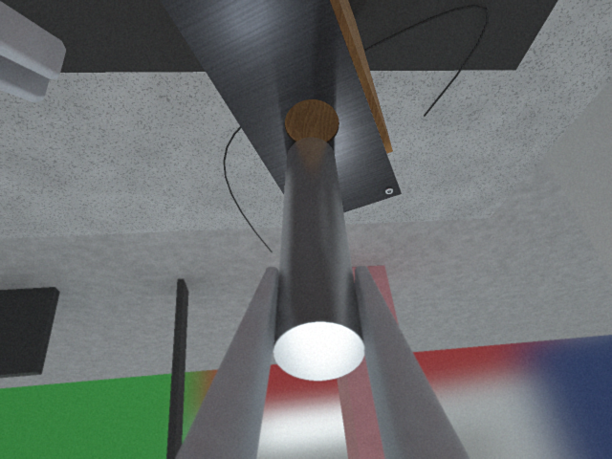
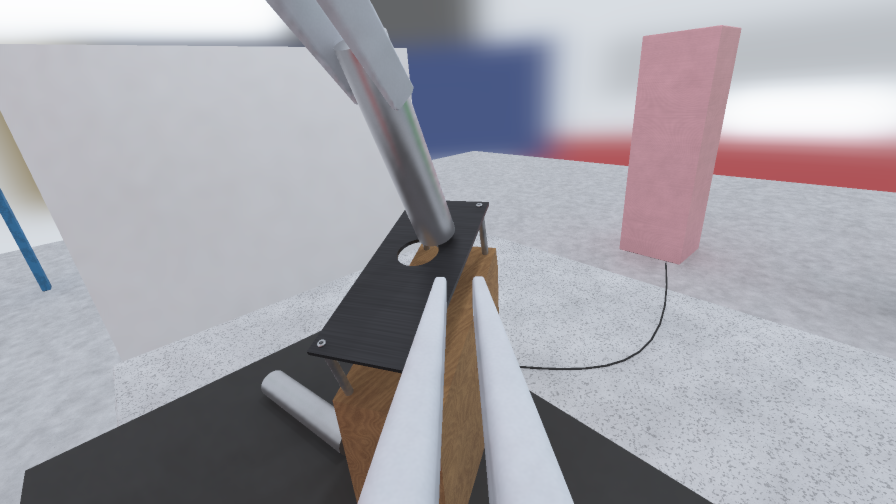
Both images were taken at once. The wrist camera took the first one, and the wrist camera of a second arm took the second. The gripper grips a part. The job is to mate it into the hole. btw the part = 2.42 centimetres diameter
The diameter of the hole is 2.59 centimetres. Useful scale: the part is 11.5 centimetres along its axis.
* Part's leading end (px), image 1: [310, 160]
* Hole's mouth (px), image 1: [311, 125]
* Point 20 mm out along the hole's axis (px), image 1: [312, 148]
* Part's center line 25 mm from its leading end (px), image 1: [311, 185]
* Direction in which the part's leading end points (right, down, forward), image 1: [-0.01, -0.59, 0.81]
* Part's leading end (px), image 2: [436, 232]
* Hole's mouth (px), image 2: [417, 251]
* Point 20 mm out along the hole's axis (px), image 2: [410, 225]
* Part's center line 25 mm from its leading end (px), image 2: [424, 201]
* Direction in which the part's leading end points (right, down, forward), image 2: [0.26, 0.70, 0.66]
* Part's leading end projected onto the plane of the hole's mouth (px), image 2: [437, 237]
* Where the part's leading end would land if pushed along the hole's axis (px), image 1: [310, 156]
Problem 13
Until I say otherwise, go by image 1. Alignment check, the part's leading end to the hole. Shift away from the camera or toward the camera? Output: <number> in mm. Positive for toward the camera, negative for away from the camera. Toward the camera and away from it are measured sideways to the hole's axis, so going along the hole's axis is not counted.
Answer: +17.4
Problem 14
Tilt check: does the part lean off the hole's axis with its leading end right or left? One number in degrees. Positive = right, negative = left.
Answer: -1
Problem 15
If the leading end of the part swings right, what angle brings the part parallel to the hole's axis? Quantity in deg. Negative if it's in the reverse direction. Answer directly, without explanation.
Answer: +1
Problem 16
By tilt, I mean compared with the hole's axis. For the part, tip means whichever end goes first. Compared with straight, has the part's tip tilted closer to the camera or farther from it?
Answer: Farther from the camera.
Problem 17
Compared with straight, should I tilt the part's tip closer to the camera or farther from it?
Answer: Closer to the camera.
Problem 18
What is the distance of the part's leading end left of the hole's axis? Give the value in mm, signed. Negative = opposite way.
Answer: +0.6
